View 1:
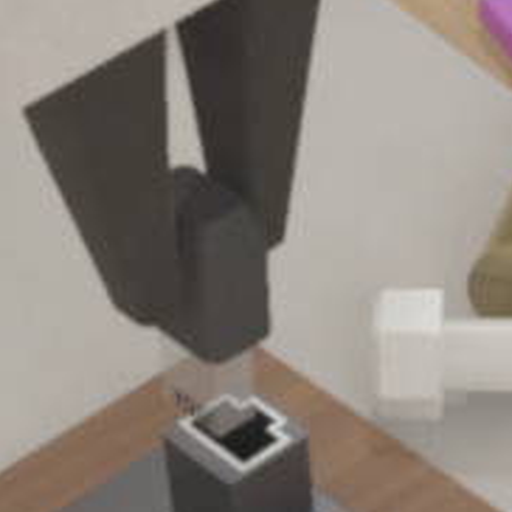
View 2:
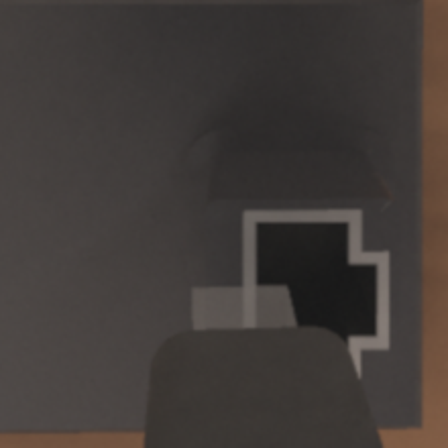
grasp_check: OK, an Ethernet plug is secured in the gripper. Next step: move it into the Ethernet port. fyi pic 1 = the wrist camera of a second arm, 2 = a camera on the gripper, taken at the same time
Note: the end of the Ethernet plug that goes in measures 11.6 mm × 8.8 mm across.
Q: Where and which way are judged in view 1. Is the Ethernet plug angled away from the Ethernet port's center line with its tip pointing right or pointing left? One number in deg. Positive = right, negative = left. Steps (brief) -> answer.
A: Tip at (209, 407)
30 mm back along its center line: (196, 233)
If it were straight, that would be at (189, 237)
The difference has a component of 7.0 px right
At about 7.67 px/mm, that's 7.0 / 7.67 = 0.9 mm
Its rear end leans asin(0.9 / 30) = 2° that way, so its tip points left
Final answer: -2
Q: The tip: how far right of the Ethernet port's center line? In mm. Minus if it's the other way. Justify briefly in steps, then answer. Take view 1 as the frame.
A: Tip at (209, 407), Ethernet port at (234, 431)
Gap along the axis ≈ 8.8 mm
Pushed straight in, it lands at (214, 453)
Its miss has a component of 22.2 px left
Scale that way ≈ 7.02 px/mm
Offset = 22.2 / 7.02 = 3.2 mm
Final answer: -3.2
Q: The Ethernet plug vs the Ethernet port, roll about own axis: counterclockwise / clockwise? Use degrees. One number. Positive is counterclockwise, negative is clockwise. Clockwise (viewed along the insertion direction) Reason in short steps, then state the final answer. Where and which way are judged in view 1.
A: Across its tip, its midline runs from (185, 422) to (233, 393)
Matched to the Ethernet port, that would run from (185, 422) to (233, 393)
So it's rolled about 0°
Final answer: 0
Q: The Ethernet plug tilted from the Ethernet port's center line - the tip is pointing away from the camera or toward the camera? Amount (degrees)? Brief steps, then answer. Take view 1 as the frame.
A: Tip at (209, 407)
30 mm back along its center line: (196, 233)
If it were straight, that would be at (189, 237)
The difference has a component of 3.1 px away from the camera
At about 4.67 px/mm, that's 3.1 / 4.67 = 0.7 mm
Its rear end leans asin(0.7 / 30) = 1° that way, so its tip points toward the camera
Final answer: 1° toward
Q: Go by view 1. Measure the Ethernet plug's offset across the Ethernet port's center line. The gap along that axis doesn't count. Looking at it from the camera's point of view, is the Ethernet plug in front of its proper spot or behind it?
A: front
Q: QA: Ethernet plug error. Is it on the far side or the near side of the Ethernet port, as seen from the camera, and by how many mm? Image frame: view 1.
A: Near side, 4.1 mm
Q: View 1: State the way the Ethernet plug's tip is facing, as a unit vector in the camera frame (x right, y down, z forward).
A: [0.05, 0.77, 0.64]
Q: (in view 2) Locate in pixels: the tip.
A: (239, 368)
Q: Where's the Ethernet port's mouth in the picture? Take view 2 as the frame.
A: (302, 300)
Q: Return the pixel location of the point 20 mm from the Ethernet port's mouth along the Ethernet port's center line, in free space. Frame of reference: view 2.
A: (324, 425)
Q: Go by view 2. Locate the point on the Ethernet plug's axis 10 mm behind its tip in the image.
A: (247, 439)
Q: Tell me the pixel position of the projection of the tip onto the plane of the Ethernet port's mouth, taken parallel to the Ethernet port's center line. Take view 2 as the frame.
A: (238, 319)
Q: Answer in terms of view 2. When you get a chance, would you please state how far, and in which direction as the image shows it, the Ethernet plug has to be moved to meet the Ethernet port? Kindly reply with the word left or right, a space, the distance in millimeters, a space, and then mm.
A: right 5.1 mm
